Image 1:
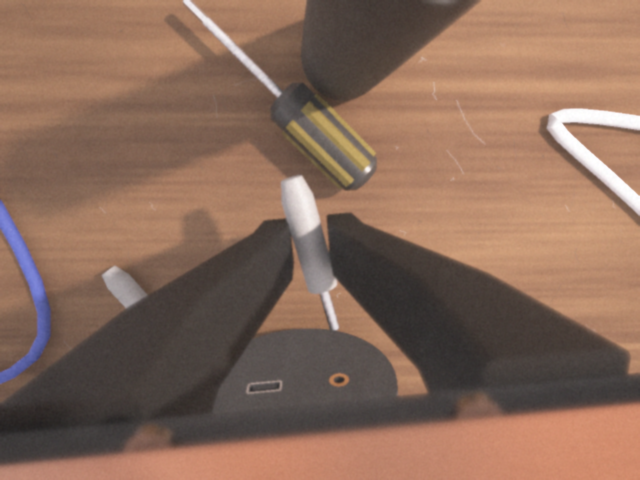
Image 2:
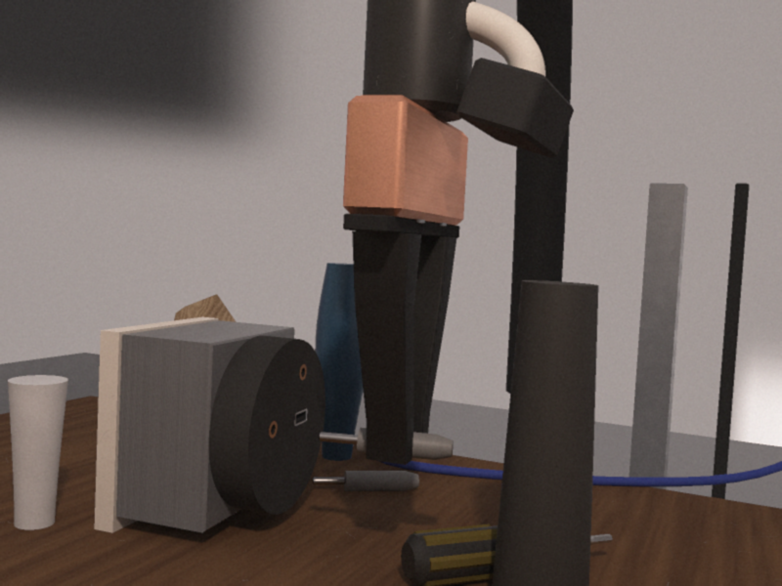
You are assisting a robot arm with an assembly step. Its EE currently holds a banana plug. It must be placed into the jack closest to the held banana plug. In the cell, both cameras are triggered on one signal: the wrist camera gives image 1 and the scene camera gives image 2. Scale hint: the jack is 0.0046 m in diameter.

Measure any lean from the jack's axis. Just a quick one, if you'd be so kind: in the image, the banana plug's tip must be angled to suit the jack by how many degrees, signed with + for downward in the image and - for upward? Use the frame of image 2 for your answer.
-3°

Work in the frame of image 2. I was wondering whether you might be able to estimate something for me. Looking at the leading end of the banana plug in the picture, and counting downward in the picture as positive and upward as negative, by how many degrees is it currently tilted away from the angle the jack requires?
+3°

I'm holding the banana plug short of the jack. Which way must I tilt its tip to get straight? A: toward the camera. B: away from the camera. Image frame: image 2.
B
